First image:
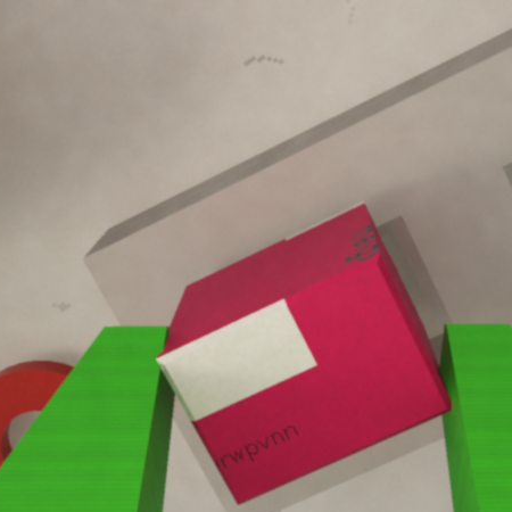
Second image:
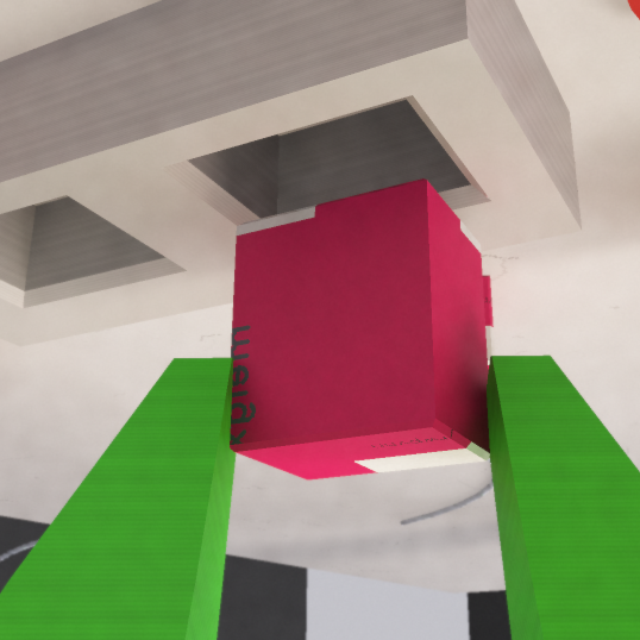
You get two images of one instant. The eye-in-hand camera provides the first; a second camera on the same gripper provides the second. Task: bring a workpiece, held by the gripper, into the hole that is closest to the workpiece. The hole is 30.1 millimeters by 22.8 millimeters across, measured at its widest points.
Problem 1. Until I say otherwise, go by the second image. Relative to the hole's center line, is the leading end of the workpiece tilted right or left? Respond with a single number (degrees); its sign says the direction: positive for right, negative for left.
0
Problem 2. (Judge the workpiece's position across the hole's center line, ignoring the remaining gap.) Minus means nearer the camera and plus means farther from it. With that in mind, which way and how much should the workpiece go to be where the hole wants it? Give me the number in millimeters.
-7.4 mm
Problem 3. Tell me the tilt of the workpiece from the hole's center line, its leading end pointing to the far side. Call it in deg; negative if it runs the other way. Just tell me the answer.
0
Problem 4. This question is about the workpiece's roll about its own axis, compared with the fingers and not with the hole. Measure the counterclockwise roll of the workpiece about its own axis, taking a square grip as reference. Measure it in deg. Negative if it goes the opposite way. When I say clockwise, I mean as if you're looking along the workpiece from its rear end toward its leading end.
26
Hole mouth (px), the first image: (332, 348)
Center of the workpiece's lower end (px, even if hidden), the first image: (305, 304)
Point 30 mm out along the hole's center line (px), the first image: (339, 435)
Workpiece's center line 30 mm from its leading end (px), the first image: (306, 383)
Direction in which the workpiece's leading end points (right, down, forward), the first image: [0.01, -0.27, 0.96]
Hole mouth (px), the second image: (331, 185)
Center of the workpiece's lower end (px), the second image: (361, 230)
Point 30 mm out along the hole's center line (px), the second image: (330, 410)
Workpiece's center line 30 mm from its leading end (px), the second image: (362, 448)
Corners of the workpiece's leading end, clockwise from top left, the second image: (244, 222), (423, 178), (473, 238), (310, 273)
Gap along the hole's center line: 0.0028 m
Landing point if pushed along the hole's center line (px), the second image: (361, 212)
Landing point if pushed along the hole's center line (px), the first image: (305, 299)
